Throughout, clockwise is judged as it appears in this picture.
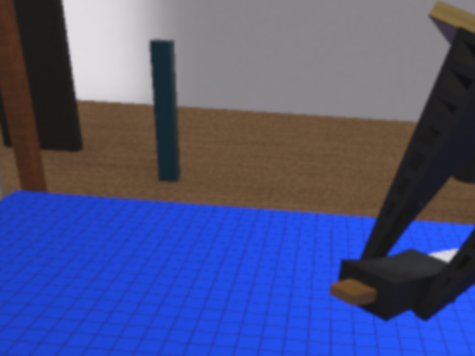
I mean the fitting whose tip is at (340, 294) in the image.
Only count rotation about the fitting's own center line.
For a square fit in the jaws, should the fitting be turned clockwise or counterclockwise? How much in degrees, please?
clockwise, 15°
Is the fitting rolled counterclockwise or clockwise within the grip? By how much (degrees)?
counterclockwise, 15°
